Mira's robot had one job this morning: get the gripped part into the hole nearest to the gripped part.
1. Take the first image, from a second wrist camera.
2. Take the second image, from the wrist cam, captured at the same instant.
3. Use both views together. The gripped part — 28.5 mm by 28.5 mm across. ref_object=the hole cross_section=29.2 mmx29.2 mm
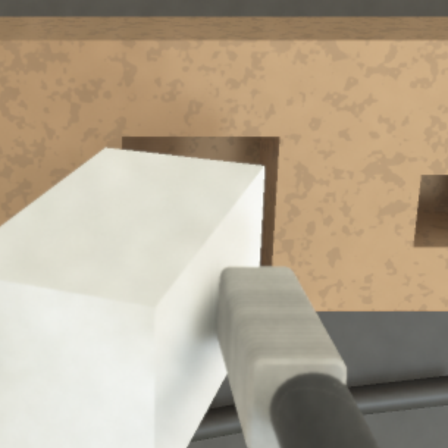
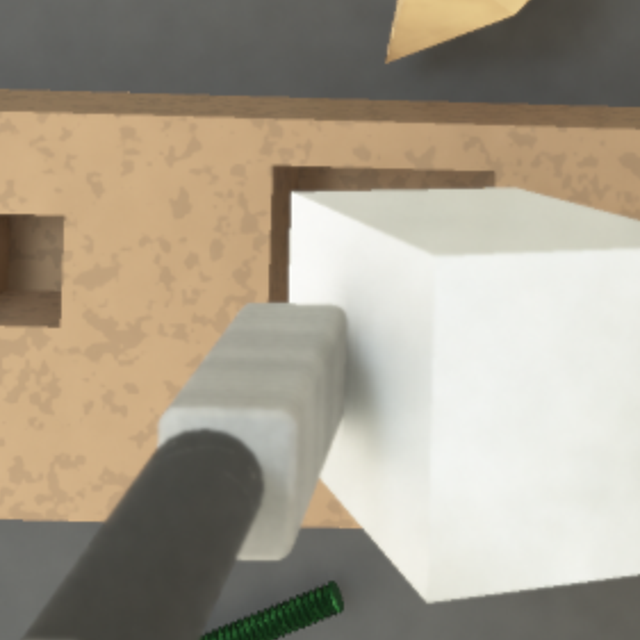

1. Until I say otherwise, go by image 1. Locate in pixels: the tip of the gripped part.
(181, 233)
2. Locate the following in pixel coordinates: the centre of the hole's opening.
(198, 211)
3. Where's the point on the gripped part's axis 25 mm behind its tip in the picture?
(130, 292)
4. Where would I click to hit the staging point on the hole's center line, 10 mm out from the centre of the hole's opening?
(203, 229)
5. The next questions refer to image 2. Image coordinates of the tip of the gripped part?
(404, 307)
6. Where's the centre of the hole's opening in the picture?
(380, 280)
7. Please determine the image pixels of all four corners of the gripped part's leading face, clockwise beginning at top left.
(292, 192), (515, 187), (510, 417), (284, 436)
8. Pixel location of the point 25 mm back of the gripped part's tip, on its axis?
(473, 348)
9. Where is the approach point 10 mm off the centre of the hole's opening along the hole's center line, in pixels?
(372, 296)
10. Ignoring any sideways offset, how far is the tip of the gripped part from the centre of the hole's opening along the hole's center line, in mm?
13.3 mm
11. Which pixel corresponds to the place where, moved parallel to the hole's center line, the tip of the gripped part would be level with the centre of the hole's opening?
(413, 284)
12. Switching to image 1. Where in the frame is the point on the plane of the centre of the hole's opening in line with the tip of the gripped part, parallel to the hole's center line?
(175, 209)
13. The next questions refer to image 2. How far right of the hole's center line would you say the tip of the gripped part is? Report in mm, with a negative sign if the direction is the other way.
4.3
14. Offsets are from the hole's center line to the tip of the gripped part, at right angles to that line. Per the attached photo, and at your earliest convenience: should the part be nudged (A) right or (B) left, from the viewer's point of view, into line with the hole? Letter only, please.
B
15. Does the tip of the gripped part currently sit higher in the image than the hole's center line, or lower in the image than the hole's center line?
lower
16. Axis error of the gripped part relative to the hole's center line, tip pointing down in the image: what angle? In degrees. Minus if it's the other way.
2
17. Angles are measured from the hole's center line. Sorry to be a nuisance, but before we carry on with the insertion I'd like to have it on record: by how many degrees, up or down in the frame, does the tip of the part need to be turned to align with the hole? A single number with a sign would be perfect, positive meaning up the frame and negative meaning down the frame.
+2°
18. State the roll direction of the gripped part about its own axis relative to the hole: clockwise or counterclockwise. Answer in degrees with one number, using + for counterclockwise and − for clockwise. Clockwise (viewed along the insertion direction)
0
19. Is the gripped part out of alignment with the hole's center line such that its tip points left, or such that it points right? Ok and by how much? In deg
22° left
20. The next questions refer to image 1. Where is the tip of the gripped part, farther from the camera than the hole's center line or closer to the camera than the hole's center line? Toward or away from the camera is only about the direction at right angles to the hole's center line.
closer
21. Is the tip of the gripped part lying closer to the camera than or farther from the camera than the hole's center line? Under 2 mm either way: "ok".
ok
